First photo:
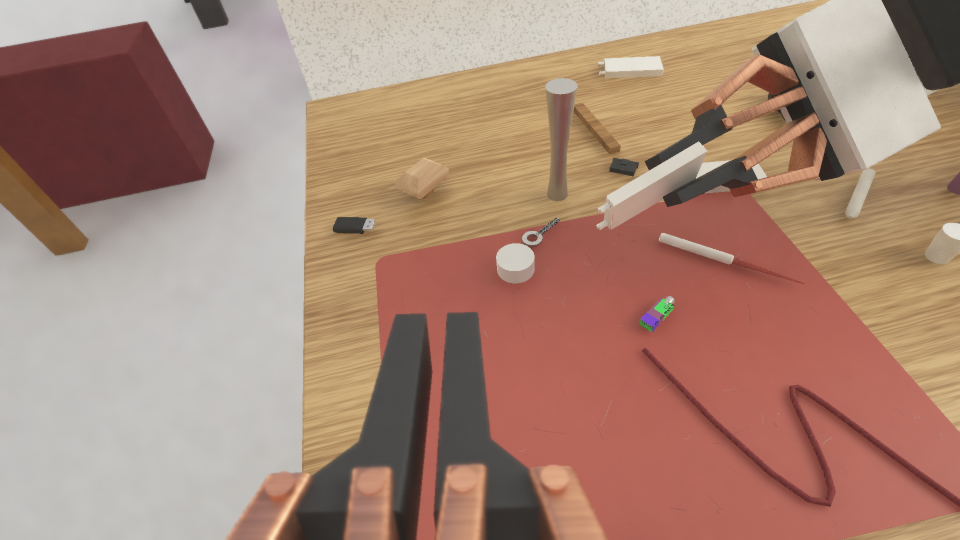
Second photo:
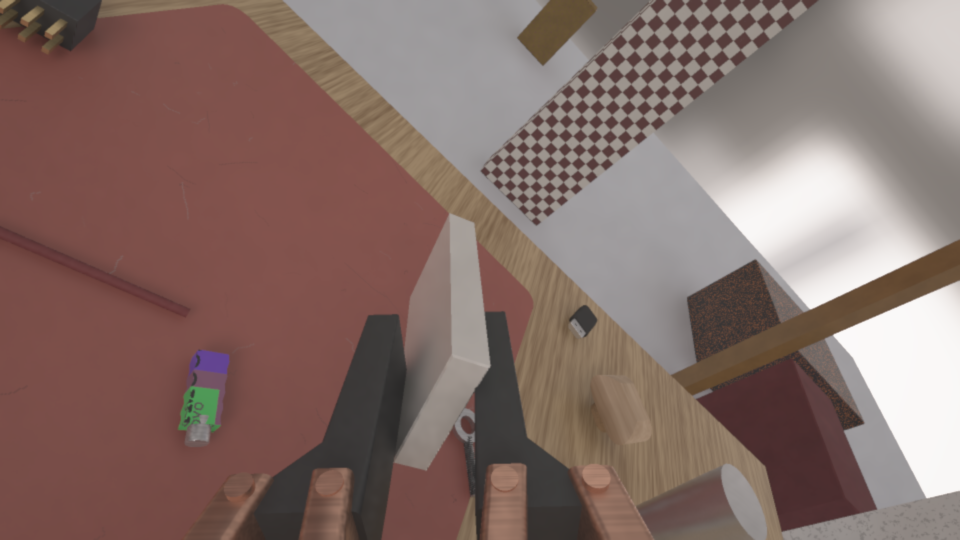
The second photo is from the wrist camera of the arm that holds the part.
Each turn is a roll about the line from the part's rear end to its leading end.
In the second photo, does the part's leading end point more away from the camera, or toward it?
away

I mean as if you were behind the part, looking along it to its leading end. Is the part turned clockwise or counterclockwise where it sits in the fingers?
clockwise

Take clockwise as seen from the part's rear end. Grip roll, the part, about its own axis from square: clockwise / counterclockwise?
clockwise

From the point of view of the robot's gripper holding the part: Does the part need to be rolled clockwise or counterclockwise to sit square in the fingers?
counterclockwise

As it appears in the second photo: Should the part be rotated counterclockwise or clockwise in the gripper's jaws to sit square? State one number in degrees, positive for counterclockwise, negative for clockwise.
26
